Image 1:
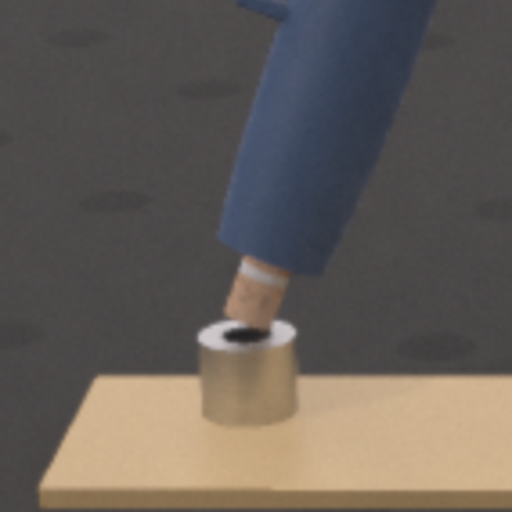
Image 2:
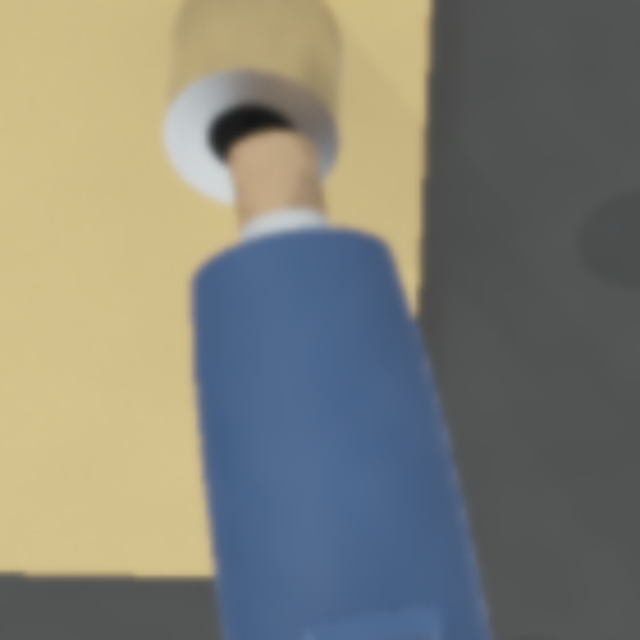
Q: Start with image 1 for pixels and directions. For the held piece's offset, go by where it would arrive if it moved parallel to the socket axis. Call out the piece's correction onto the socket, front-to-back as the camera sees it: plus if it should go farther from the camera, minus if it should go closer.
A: -1 mm

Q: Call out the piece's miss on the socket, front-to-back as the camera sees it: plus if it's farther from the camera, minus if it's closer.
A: +1 mm

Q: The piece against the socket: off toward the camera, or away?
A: away

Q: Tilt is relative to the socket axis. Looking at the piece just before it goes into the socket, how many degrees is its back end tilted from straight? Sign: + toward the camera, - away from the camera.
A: -8°

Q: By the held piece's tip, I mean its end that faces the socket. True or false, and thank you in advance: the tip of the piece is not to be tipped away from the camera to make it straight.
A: False

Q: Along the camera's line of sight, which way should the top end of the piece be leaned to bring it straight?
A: Toward the camera

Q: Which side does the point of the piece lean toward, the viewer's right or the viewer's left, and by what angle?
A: The viewer's left, 23°

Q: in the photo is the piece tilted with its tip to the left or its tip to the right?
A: left
